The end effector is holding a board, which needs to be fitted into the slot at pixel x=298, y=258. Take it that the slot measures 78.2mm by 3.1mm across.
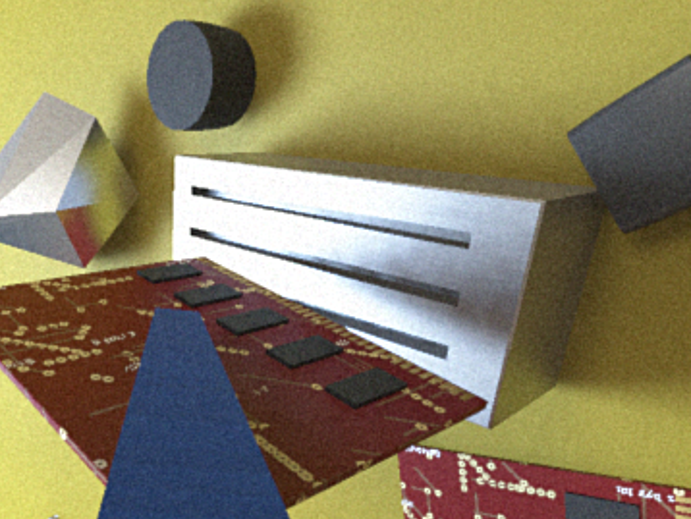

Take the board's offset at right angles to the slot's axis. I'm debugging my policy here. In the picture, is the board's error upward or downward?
Downward
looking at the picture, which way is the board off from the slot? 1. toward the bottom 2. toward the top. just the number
1
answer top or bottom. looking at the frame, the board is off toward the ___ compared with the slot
bottom
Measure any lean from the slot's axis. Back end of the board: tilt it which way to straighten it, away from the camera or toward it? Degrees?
Toward the camera, 2.9°
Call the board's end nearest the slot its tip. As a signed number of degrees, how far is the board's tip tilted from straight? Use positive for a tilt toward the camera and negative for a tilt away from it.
+2.9°
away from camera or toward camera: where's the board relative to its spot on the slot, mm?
toward camera, 10.5 mm
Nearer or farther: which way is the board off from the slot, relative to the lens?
Nearer
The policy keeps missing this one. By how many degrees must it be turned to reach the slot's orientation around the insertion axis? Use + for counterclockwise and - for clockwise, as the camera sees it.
7.1°
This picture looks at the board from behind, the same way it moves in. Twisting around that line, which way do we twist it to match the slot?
Counterclockwise.
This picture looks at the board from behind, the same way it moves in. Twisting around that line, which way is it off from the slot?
Clockwise.
